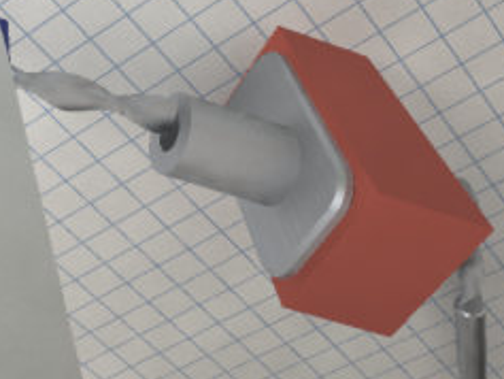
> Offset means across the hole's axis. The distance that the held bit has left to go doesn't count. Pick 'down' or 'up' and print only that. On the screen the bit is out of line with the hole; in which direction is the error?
up
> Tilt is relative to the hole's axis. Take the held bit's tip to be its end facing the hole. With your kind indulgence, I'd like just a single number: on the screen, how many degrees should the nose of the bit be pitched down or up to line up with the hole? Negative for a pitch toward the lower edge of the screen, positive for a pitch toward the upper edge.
-3.1°
